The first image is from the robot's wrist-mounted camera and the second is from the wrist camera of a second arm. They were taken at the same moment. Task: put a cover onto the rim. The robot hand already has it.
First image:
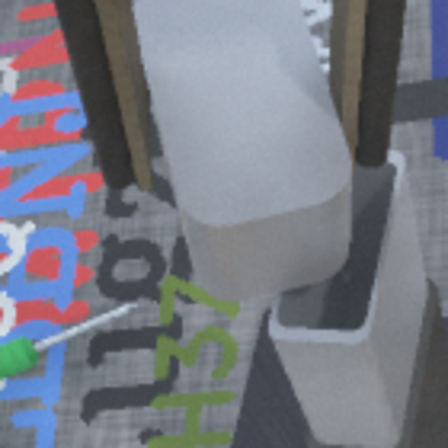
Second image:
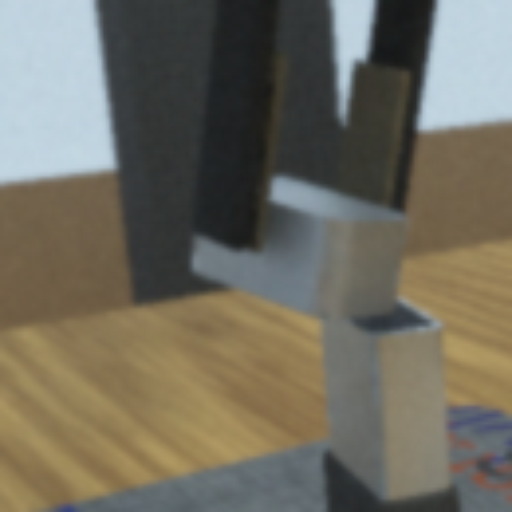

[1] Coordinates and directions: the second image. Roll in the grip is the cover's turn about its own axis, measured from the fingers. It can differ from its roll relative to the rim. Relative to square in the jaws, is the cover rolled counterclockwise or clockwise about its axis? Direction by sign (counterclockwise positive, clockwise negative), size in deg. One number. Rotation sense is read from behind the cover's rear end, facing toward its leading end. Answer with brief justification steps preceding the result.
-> Across its leading end, its midline runs from (249, 294) to (334, 287)
Square in the fingers, that would run from (242, 291) to (340, 290)
So it's rolled about 10° counterclockwise
=> 10
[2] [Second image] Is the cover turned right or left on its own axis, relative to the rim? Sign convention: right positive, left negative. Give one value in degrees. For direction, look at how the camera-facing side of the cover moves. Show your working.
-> Across its leading end, its midline runs from (249, 294) to (334, 287)
Matched to the rim, that would run from (236, 287) to (347, 294)
So it's rolled about 26° right
=> 26
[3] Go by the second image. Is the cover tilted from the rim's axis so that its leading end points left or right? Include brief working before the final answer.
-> Leading end at (292, 291)
10 mm back along its center line: (301, 218)
If it were straight, that would be at (286, 217)
The difference has a component of 14.8 px right
At about 7.61 px/mm, that's 14.8 / 7.61 = 1.9 mm
Its rear end leans asin(1.9 / 10) = 11° that way, so its leading end points left
=> left
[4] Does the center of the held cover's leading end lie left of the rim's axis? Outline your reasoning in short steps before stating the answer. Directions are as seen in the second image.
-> Leading end at (292, 291), rim at (378, 311)
Gap along the axis ≈ 2.9 mm
Pushed straight on, it lands at (294, 312)
Its miss has a component of 83.5 px left
Scale that way ≈ 7.42 px/mm
Offset = 83.5 / 7.42 = 11.3 mm
=> yes
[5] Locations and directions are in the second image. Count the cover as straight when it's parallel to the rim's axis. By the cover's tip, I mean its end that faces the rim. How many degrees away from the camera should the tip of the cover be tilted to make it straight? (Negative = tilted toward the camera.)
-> 2°
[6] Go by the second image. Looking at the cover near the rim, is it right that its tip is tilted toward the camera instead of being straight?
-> Yes
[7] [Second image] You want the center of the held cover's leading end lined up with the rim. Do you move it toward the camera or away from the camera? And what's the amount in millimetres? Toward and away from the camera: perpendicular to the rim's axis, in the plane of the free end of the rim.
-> toward, 2.3 mm
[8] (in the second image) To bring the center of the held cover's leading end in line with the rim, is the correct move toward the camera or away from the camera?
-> toward
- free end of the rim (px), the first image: (337, 243)
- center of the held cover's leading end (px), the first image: (248, 176)
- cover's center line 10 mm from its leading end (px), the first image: (240, 108)
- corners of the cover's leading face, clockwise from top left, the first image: (145, 86), (288, 51), (358, 273), (204, 312)
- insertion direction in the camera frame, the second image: [0.02, 0.93, 0.37]
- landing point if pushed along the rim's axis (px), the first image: (255, 195)
